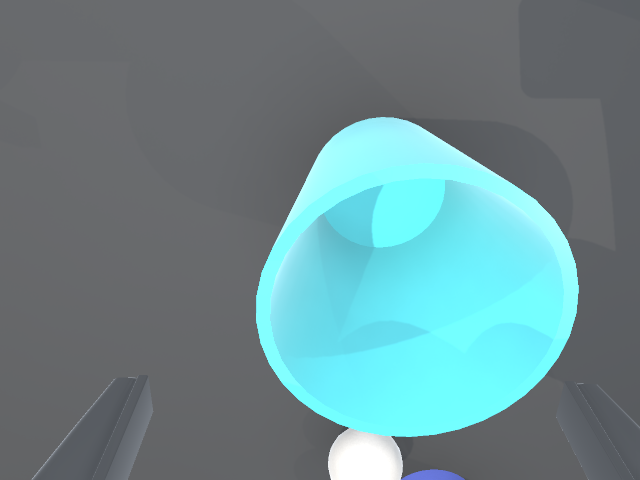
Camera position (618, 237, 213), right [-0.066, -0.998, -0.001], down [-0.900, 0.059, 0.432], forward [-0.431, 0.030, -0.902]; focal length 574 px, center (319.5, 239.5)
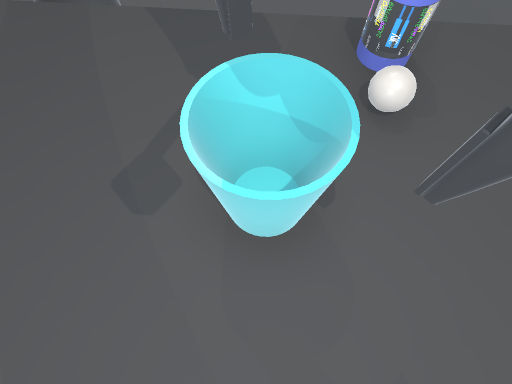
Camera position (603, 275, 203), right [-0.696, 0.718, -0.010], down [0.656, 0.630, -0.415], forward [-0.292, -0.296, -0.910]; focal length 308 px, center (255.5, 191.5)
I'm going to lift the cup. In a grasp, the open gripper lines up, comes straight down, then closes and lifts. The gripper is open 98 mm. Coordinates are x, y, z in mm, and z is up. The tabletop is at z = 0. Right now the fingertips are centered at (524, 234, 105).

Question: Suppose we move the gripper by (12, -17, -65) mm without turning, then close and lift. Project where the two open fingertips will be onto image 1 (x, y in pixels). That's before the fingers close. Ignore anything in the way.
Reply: (247, 231) and (542, 235)

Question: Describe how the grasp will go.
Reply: It's held firmly, and lifts cleanly.

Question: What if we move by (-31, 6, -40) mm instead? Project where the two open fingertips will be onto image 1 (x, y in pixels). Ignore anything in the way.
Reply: (184, 385) and (484, 389)

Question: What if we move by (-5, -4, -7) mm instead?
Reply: (178, 389) and (564, 395)
